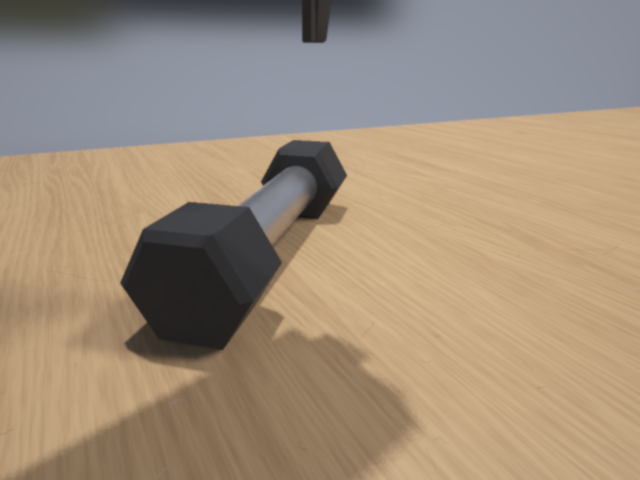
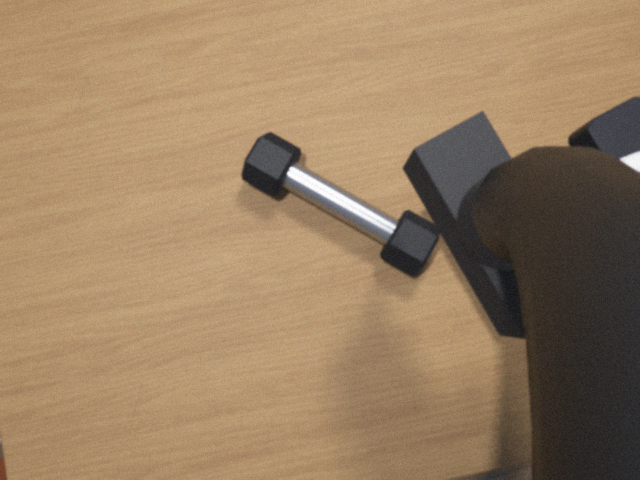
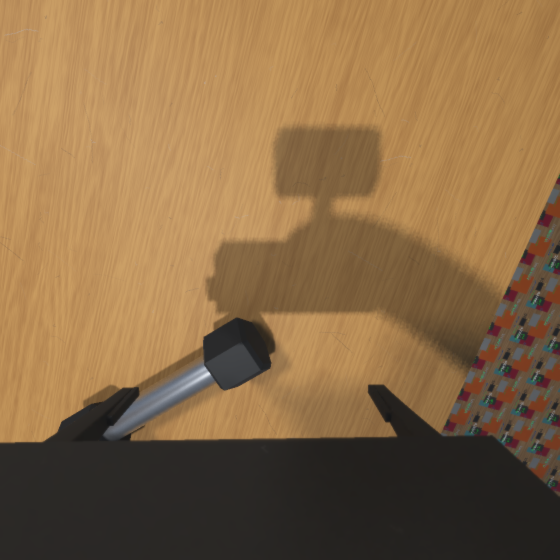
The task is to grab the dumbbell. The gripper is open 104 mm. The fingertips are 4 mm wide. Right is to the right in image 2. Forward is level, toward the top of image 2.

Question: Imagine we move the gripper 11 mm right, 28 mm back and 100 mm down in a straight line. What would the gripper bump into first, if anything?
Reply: The dumbbell
